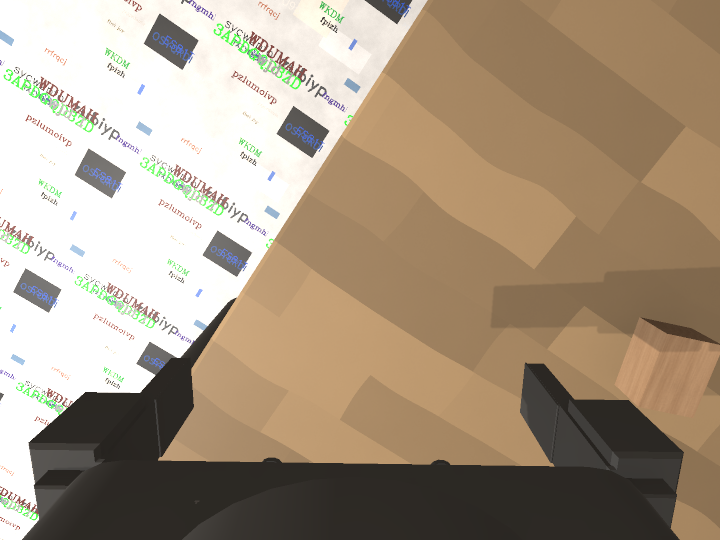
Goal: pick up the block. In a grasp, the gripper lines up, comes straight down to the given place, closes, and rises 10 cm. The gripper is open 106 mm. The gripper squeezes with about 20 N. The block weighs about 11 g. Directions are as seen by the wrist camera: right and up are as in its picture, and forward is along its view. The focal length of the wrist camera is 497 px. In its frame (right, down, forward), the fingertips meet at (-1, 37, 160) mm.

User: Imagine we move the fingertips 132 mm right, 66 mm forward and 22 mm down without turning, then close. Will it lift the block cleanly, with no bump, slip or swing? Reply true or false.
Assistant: true
